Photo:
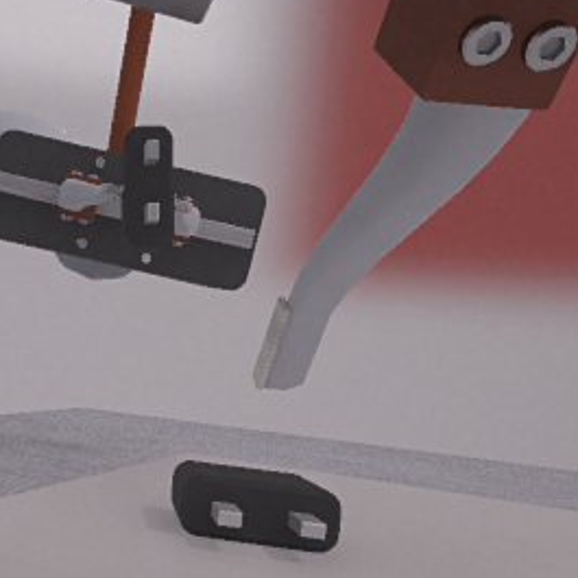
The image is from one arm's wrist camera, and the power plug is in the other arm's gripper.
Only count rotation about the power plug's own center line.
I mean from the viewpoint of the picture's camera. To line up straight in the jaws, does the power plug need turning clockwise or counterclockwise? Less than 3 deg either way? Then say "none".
Clockwise

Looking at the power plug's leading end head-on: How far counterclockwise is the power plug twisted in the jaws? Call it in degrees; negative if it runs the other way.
14

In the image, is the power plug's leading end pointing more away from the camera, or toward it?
Toward
